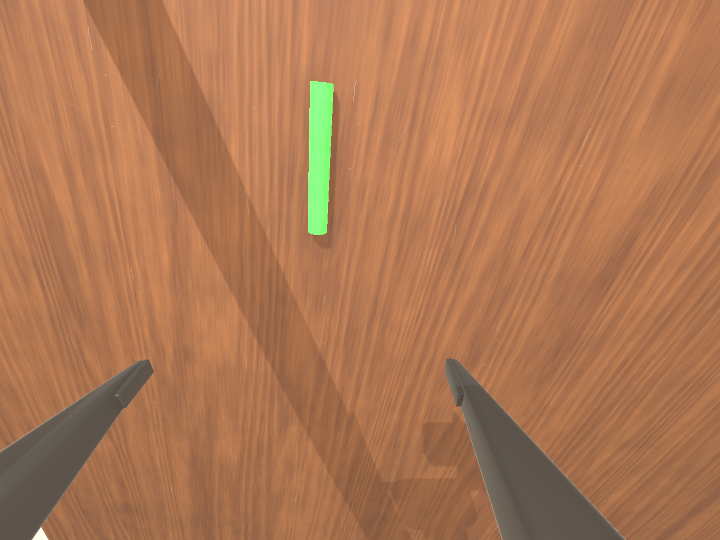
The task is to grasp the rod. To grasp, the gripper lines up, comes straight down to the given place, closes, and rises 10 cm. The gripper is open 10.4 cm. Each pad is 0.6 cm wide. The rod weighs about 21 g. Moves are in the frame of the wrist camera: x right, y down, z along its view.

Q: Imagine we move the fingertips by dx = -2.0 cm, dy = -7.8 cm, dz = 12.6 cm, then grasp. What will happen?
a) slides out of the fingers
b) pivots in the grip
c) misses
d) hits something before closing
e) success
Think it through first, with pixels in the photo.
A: Open fingertips: [236, 211] and [373, 210]
Their height above the table: 3.2 cm
Way in: clear.
Between the pads: nothing. They close 1.6 cm short of it.
Answer: c

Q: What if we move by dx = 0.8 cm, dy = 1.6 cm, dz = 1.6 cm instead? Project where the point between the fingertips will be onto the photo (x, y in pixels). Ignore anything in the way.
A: [326, 390]

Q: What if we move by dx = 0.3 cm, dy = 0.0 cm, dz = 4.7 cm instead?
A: [323, 336]

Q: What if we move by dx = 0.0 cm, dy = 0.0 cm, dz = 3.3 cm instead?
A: [313, 342]

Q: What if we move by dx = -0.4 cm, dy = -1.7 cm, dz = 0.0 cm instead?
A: [289, 315]
